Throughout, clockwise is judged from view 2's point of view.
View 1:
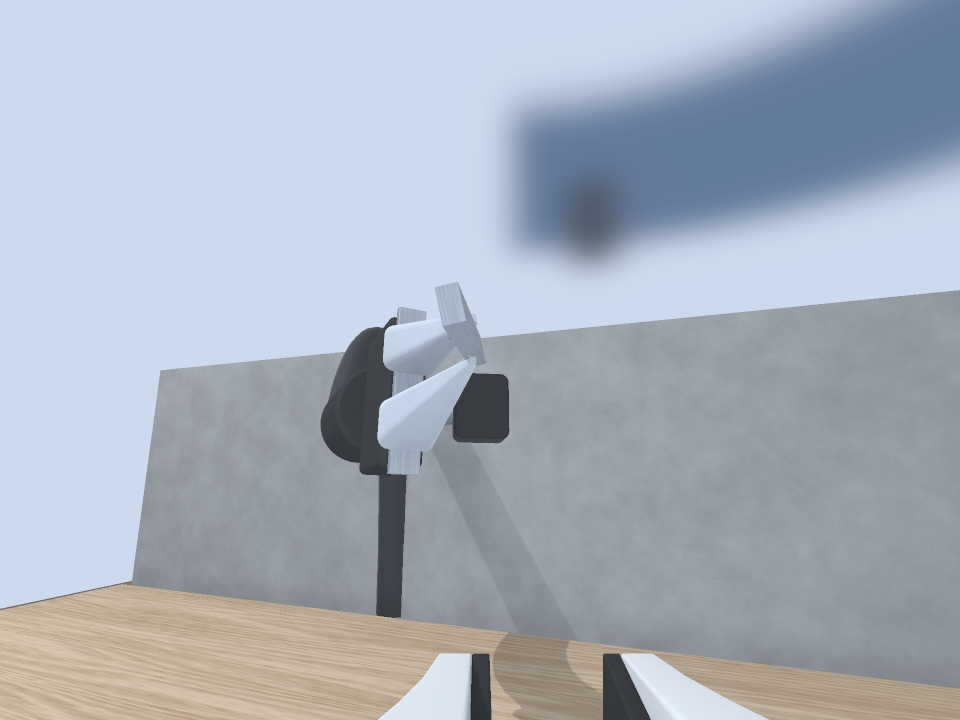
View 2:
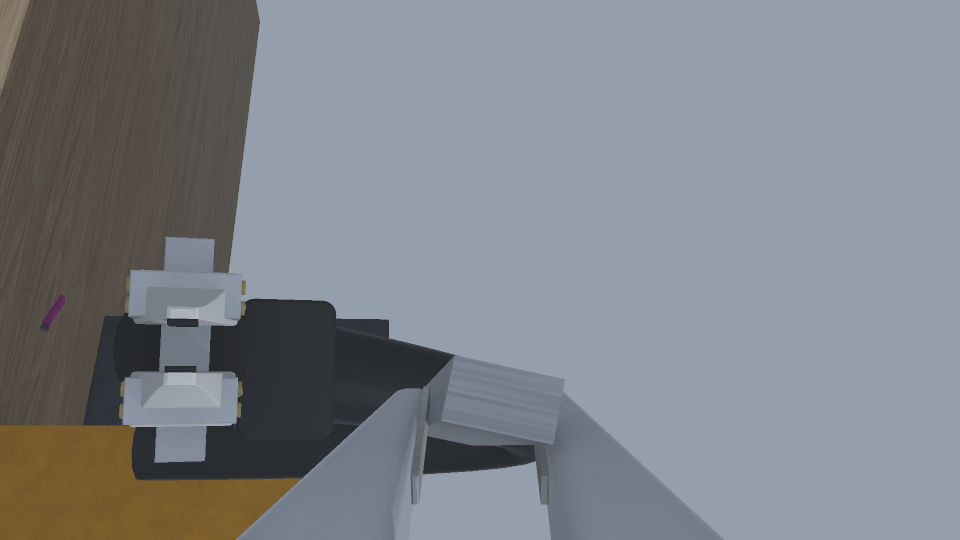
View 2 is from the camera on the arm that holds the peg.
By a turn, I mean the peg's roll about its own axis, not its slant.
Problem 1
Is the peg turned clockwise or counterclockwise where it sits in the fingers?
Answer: Clockwise
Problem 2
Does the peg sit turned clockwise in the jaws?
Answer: Yes
